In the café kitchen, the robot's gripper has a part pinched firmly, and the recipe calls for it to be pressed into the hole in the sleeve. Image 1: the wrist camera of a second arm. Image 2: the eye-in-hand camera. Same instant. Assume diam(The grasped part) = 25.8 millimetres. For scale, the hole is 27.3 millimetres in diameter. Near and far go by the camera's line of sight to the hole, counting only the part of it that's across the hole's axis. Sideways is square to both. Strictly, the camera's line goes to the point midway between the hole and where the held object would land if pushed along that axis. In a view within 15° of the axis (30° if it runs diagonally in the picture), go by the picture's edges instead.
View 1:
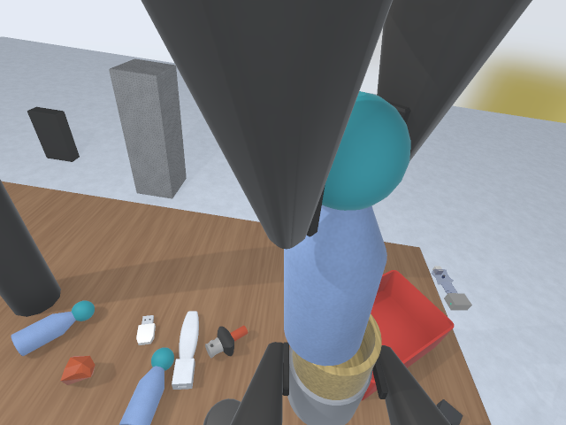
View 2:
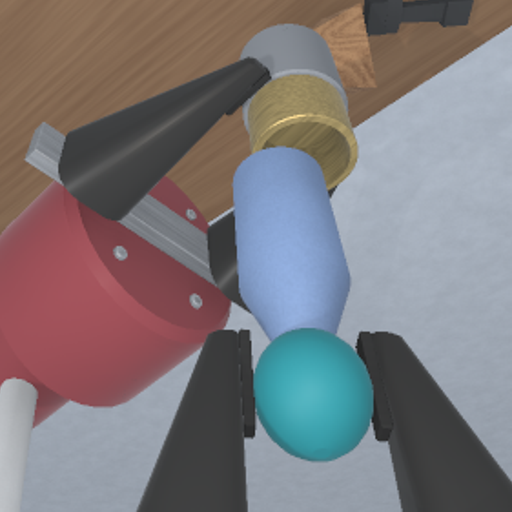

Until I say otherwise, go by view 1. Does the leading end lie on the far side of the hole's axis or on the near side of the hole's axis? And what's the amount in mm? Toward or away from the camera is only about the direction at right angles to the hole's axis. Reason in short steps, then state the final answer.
View 1: leading end at x=322, y=327, hole at x=337, y=330
View 2: leading end at x=277, y=182, hole at x=304, y=157
Let g be the gap along the axis, d the offset away from view 1's camera, and s the offset to the right in view 1
s ≈ -5.2 mm
In view 1 it looks -0.8 mm out along the axis: 0.52 g + 0.85 d + 0.04 s = -0.8
In view 2 it looks 5.4 mm out along the axis: 0.66 g - 0.18 d + 0.73 s = 5.4
Solving: g = 11.8 mm, d = -7.9 mm
Answer: near side, 7.9 mm
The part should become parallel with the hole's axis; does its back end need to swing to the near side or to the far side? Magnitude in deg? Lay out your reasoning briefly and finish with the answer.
Leading end at x=322, y=327
50 mm back along its center line: x=340, y=203
If it were straight, that would be at x=347, y=208
The difference has a component of 2.8 px to the far side
At about 2.64 px/mm, that's 2.8 / 2.64 = 1.1 mm
Its back end leans asin(1.1 / 50) = 1° that way, so its leading end points to the near side
Answer: near side, 1°
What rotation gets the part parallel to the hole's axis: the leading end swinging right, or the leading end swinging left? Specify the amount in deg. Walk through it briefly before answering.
Leading end at x=322, y=327
50 mm back along its center line: x=340, y=203
If it were straight, that would be at x=347, y=208
The difference has a component of 7.6 px left
At about 4.54 px/mm, that's 7.6 / 4.54 = 1.7 mm
Its back end leans asin(1.7 / 50) = 2° that way, so its leading end points right
Answer: left, 2°
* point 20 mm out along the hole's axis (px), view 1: x=346, y=298
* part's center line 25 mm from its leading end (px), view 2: x=288, y=247
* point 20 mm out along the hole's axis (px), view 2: x=315, y=205
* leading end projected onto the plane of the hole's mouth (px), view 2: x=273, y=155
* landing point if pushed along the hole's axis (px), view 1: x=318, y=344
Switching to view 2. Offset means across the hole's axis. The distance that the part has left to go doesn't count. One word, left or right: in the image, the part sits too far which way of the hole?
left
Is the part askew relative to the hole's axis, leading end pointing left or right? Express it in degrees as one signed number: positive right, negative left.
-1
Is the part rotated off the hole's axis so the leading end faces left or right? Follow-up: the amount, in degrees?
left, 1°
